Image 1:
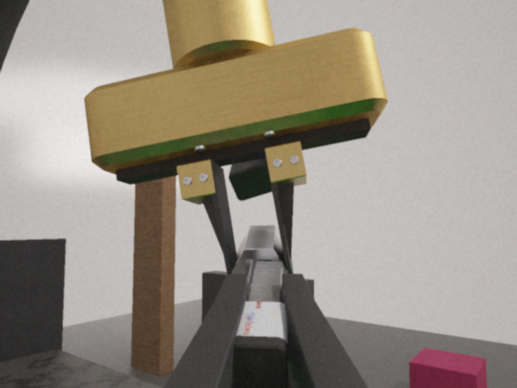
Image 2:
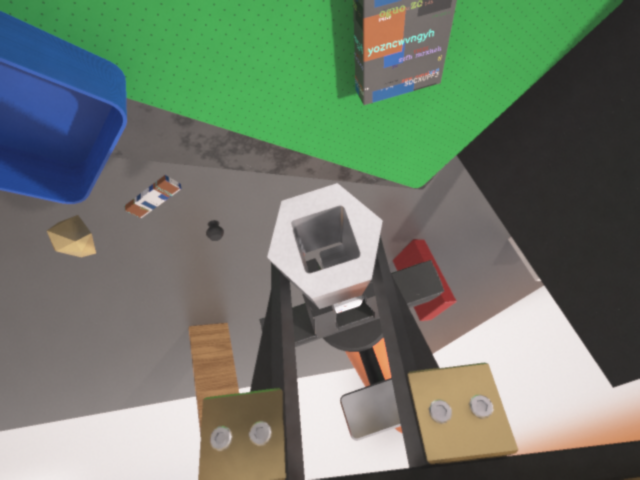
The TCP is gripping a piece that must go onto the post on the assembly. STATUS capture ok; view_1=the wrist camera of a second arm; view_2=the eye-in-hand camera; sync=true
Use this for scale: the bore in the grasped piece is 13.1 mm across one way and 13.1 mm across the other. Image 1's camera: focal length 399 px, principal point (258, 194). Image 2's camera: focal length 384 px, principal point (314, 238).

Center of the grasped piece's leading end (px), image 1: (259, 272)
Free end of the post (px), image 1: (269, 274)
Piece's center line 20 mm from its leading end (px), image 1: (261, 256)
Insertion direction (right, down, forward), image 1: [-0.08, 0.19, -0.98]
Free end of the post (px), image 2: (343, 263)
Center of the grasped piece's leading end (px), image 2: (328, 266)
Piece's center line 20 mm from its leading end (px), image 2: (327, 254)
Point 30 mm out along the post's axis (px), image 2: (344, 238)
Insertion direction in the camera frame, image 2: [0.06, 0.28, 0.96]
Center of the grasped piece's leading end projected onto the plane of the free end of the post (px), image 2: (328, 267)
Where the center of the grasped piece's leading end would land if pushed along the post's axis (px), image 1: (259, 274)
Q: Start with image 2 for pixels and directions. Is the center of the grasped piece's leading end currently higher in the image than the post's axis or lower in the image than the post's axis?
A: Lower
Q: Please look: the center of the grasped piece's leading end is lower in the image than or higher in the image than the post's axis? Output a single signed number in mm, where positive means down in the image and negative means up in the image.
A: 1.4
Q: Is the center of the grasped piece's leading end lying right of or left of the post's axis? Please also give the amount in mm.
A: 4.7 mm left
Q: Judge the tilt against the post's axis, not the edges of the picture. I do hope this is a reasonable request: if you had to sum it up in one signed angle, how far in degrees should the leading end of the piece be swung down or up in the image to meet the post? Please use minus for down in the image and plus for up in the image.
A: -2°
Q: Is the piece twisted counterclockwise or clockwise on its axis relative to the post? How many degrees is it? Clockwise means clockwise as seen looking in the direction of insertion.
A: 1° clockwise
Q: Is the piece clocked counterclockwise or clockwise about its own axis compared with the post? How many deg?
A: 1° clockwise
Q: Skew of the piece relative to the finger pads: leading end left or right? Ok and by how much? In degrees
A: 0°
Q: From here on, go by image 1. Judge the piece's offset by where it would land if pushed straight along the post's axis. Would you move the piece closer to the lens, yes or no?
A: Yes
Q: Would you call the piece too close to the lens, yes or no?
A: No
